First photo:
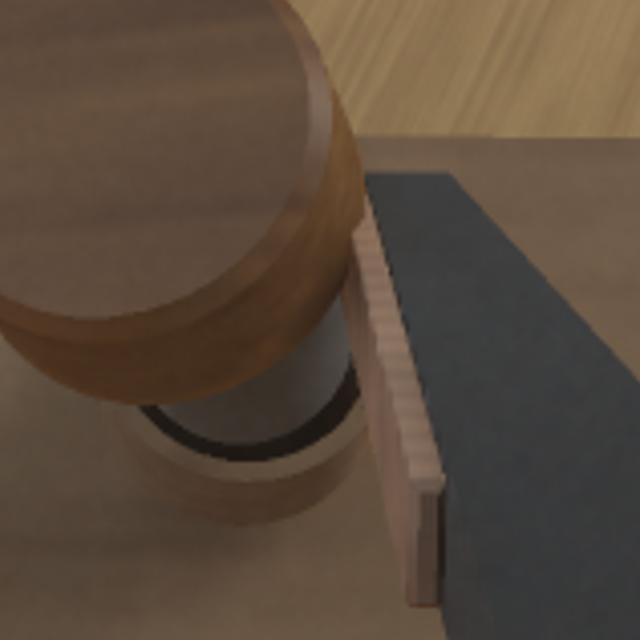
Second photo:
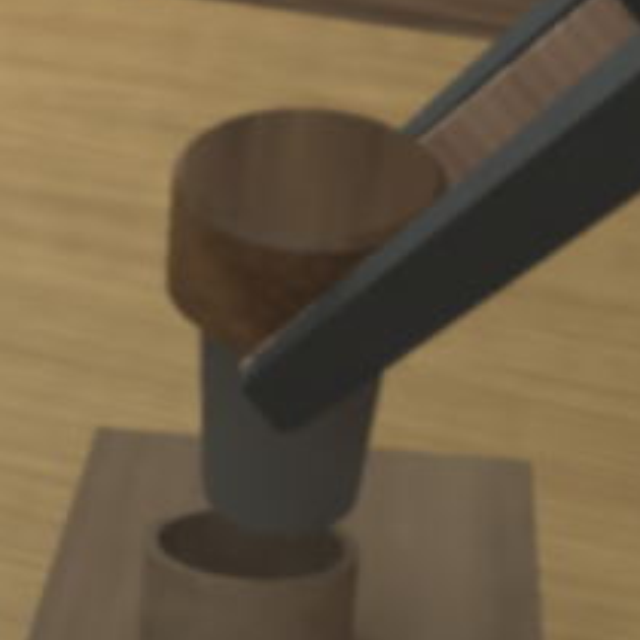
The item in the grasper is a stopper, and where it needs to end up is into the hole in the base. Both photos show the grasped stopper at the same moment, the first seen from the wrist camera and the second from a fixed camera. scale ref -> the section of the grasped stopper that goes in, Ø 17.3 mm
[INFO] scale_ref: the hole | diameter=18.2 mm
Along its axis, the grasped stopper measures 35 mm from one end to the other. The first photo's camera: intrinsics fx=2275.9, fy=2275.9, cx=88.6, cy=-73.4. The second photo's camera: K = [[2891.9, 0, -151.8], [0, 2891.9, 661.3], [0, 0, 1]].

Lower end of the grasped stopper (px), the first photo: (245, 336)
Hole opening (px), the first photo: (243, 336)
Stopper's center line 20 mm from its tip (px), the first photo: (175, 225)
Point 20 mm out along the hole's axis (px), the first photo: (257, 221)
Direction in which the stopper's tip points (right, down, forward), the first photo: [0.27, 0.49, 0.83]
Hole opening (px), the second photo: (251, 543)
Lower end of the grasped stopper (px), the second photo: (279, 487)
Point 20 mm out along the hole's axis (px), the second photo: (266, 346)
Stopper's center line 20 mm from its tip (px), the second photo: (296, 310)
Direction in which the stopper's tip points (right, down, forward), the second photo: [0.02, 0.77, 0.64]
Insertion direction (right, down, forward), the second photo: [-0.01, 0.91, 0.42]
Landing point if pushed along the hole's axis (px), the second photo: (275, 545)
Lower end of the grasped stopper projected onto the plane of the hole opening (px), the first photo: (241, 367)
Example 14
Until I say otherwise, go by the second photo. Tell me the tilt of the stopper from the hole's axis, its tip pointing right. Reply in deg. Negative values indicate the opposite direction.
-0.6
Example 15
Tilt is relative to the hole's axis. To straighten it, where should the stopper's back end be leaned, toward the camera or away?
It should be leaned away from the camera.
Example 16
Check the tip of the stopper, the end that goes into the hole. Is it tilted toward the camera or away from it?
Away from it
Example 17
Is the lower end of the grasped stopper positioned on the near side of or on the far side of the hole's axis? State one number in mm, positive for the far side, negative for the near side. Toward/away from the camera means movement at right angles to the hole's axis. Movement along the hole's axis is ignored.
-0.3
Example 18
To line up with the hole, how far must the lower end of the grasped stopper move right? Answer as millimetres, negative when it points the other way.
-2.3
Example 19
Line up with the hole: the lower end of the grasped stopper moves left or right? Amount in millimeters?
2.3 mm left
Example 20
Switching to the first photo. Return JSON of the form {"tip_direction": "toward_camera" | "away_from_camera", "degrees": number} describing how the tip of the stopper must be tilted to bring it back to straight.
{"tip_direction": "toward_camera", "degrees": 3.1}
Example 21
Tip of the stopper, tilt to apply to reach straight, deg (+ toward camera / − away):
3.1°
